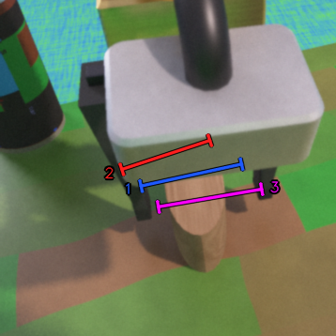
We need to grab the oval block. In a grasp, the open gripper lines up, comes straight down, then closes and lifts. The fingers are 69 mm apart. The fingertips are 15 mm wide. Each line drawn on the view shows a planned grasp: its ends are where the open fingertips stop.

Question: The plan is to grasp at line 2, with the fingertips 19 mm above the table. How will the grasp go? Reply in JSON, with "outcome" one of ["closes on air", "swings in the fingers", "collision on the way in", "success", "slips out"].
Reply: {"outcome": "closes on air"}
